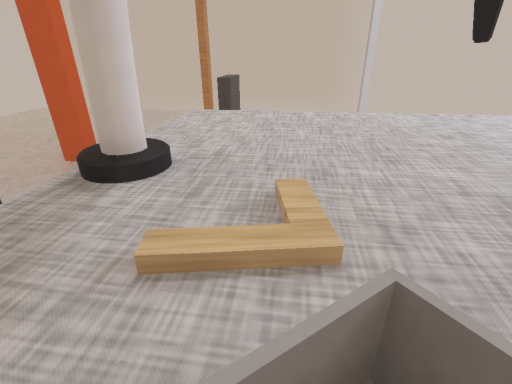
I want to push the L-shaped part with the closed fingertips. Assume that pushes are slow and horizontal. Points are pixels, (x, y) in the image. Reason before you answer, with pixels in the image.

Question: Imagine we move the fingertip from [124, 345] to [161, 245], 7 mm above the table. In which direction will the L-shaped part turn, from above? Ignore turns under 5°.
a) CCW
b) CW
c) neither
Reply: Center of mass: [266, 227]
Looking along the push, its line passes 63 mm left of the center of mass.
Pushing on the left turns it clockwise.
Answer: b
